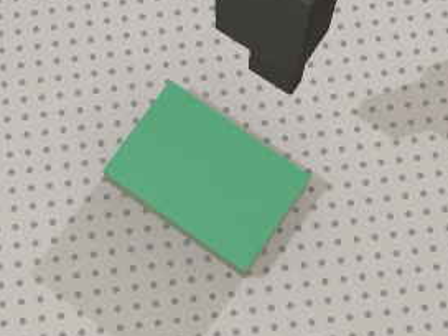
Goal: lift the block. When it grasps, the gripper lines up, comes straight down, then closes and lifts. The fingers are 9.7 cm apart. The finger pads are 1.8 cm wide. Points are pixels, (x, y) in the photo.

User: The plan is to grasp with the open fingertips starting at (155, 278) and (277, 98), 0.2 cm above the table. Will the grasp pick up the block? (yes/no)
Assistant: yes
